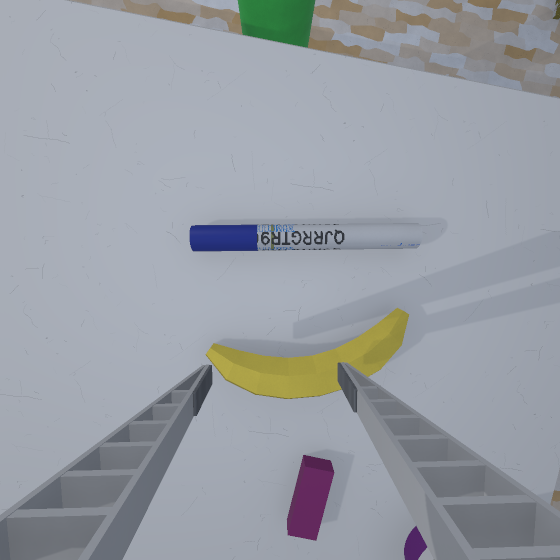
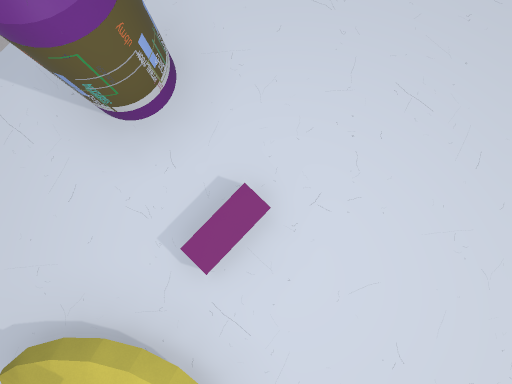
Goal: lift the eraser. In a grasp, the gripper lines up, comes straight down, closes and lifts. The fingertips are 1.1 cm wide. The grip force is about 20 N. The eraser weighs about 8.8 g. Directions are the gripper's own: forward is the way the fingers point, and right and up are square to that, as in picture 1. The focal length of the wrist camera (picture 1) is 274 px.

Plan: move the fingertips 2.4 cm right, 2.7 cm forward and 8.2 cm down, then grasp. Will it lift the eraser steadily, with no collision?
Yes.

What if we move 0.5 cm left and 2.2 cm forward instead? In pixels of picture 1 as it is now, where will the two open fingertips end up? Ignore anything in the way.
[213, 359] and [322, 357]

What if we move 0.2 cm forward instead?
[213, 372] and [336, 370]

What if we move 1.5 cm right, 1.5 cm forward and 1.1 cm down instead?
[244, 381] and [356, 378]

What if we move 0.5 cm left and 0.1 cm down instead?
[204, 376] and [329, 373]

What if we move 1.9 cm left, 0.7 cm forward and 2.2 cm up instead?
[180, 331] and [302, 329]

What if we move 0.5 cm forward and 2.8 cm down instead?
[215, 417] and [335, 414]
